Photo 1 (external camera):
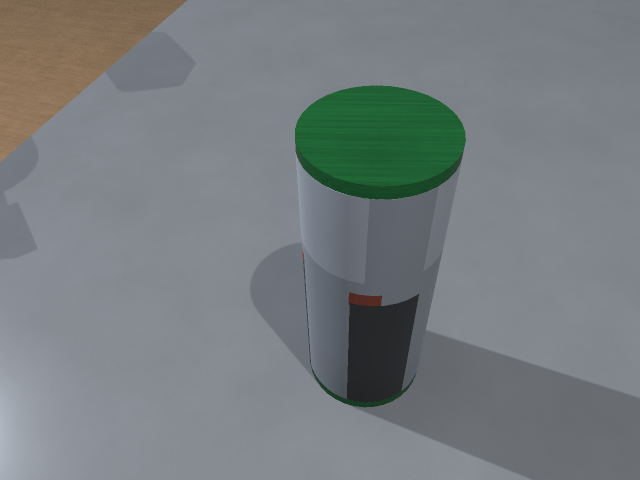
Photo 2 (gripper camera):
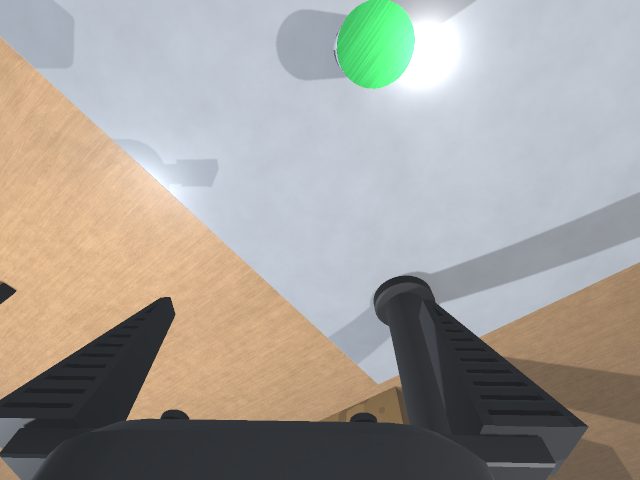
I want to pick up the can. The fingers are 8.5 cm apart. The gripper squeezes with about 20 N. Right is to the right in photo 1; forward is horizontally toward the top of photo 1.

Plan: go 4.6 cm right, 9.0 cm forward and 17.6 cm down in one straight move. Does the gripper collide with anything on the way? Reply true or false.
false
